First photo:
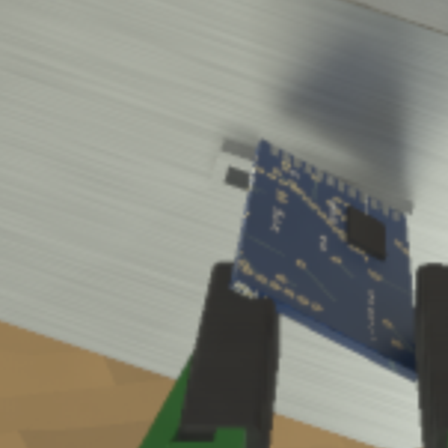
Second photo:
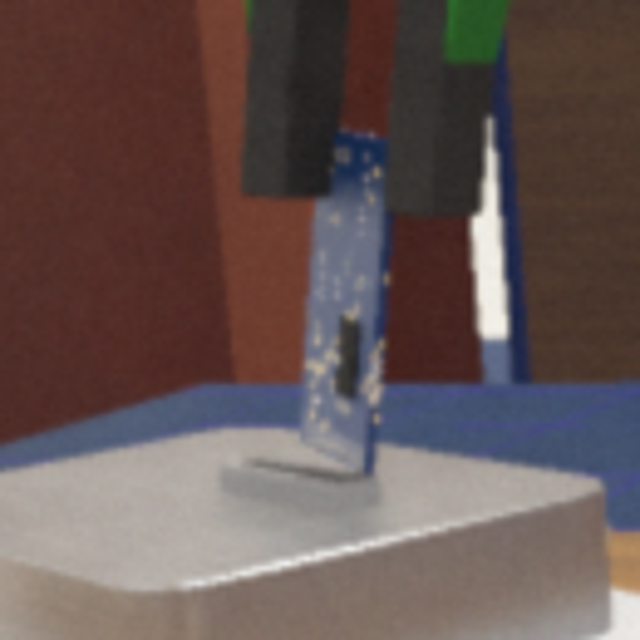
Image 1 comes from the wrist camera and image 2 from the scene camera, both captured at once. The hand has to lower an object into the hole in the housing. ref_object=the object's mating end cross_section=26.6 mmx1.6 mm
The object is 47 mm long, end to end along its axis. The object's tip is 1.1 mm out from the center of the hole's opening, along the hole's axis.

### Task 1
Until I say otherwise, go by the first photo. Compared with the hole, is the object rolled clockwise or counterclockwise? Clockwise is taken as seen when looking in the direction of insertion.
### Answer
Clockwise
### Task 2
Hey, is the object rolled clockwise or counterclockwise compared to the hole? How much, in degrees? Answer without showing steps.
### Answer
Clockwise, 12°
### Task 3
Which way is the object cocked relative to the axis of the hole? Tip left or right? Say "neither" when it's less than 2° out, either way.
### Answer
Left
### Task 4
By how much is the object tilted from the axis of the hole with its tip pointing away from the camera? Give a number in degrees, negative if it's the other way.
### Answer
+7
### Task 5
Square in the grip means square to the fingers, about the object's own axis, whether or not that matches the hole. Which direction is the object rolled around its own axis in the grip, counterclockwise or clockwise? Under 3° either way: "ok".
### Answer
Clockwise
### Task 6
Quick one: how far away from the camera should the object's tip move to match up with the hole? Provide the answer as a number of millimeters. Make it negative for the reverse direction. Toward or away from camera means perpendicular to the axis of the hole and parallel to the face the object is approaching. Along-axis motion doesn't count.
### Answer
+5.6
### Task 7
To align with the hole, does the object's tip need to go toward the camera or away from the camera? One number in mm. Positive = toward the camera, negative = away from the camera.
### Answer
-5.6
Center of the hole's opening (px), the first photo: (309, 202)
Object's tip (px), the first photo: (331, 181)
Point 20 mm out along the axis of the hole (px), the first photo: (288, 269)
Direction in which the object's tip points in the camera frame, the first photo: [0.01, -0.31, 0.95]
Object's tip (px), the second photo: (335, 457)
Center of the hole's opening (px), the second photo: (296, 470)
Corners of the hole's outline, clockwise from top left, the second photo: (236, 463), (255, 459), (359, 477), (339, 482)
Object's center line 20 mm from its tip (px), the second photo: (344, 323)
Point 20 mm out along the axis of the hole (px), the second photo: (283, 336)
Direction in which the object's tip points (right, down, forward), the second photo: [-0.06, 0.97, 0.24]
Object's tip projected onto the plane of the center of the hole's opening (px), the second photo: (336, 465)
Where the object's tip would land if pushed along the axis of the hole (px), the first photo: (332, 177)
